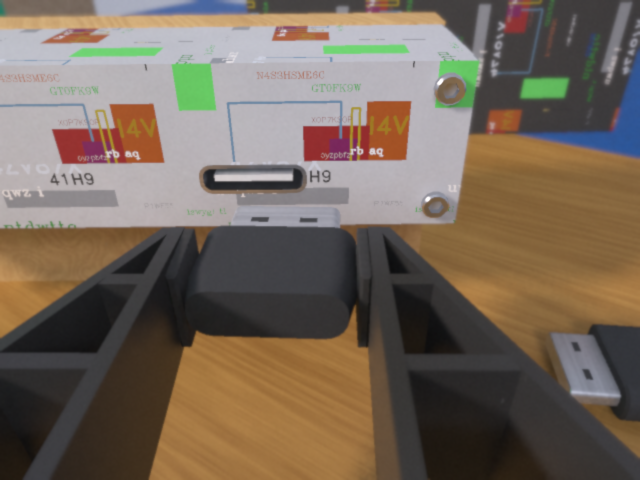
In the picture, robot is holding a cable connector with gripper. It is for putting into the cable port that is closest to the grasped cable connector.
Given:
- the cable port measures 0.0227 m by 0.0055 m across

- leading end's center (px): (287, 216)
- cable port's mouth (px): (253, 179)
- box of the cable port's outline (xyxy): [203, 167, 303, 190]
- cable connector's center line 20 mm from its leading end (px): (275, 272)
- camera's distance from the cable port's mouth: 12.0 cm
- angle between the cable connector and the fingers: 3°
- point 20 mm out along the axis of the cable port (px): (242, 225)
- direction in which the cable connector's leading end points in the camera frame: [0.05, -0.54, 0.84]
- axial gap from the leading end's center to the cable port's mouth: 12 mm
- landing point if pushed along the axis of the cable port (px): (290, 190)
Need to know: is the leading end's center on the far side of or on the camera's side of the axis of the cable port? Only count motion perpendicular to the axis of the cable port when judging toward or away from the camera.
far side
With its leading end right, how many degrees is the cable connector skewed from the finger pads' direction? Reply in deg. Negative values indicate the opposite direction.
+2
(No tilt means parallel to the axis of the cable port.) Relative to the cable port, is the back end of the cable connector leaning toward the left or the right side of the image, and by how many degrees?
Toward the left side, 3 degrees
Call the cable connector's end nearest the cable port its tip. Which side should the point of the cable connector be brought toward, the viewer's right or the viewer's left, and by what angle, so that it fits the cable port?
The viewer's left, 3°
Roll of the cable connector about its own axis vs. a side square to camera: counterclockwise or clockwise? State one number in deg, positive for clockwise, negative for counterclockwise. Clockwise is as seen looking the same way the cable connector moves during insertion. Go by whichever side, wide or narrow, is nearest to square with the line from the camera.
-13
